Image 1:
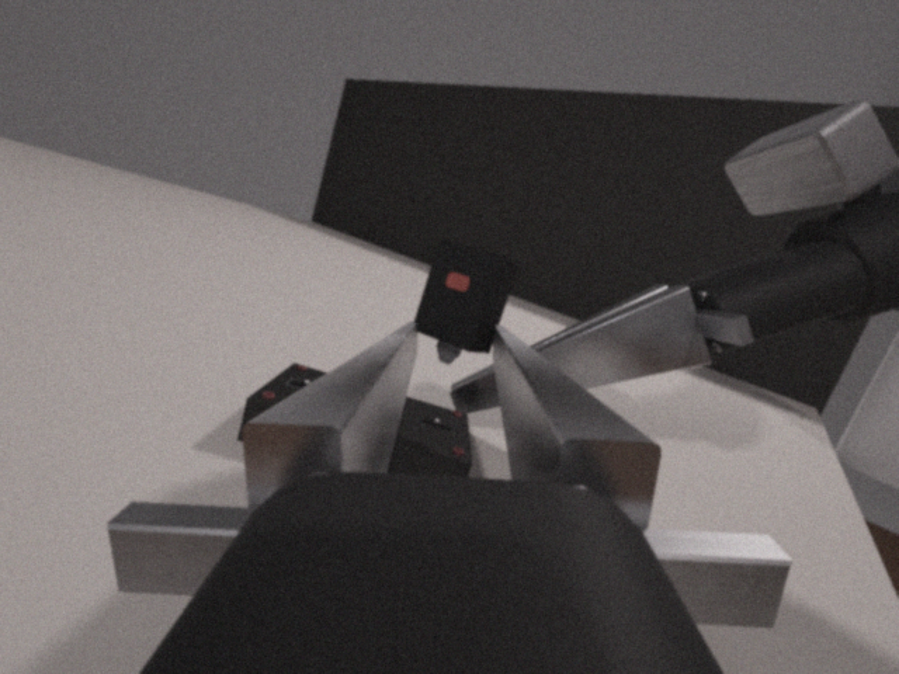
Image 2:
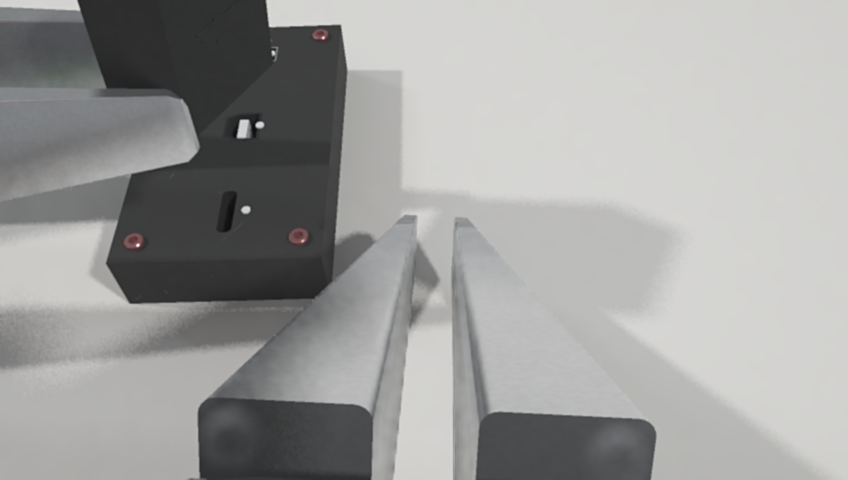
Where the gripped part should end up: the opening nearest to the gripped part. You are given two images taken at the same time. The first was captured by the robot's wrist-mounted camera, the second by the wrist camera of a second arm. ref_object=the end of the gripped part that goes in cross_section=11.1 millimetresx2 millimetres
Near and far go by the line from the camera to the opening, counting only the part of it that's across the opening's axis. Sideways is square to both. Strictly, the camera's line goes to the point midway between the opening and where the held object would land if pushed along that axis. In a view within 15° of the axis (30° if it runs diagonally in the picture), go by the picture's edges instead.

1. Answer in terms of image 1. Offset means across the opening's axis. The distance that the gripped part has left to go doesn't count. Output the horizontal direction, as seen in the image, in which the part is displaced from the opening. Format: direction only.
left

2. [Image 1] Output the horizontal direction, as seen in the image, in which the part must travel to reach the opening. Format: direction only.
right

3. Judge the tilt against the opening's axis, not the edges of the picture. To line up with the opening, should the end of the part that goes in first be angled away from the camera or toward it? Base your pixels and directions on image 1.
away

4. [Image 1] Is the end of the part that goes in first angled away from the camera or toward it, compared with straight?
toward

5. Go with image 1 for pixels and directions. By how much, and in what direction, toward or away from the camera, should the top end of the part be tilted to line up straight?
5.6° toward the camera
